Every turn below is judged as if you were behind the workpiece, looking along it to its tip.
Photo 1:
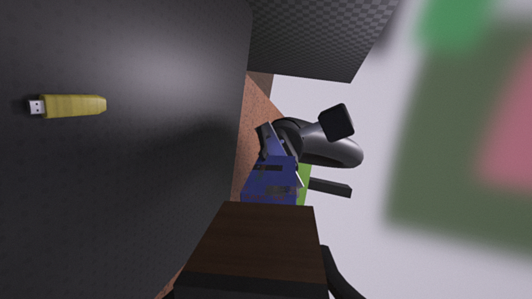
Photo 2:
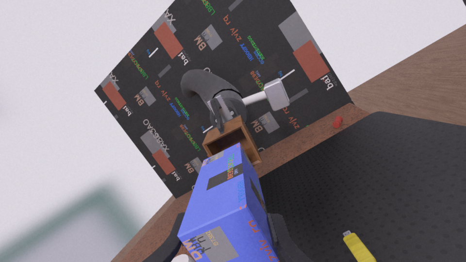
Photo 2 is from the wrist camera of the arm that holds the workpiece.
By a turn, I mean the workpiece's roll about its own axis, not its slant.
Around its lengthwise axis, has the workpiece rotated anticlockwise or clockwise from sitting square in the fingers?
anticlockwise
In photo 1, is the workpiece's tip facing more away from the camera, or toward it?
toward
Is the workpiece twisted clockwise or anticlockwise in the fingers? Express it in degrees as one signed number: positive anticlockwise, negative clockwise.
29
